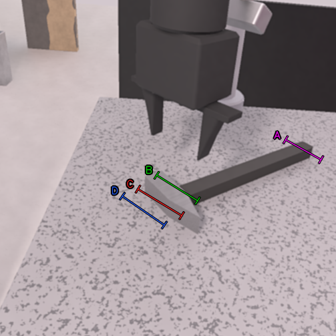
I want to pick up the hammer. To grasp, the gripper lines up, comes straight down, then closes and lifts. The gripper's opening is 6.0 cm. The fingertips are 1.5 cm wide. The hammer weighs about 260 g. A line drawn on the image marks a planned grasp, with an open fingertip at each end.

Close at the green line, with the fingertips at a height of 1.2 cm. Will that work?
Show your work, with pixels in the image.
Open fingertips: [156, 175] and [197, 200]
Way in: clear.
The fingers overlap it by 0.9 cm from their tips.
Width at the pads: 4.8 cm
Once gripped, the pads press on it about 10° from head-on.
Weight: about 260 g
Center of mass: [183, 193], 1.0 cm horizontally from the middle of where it's gripped
The pads can hold that.
Answer: Yes
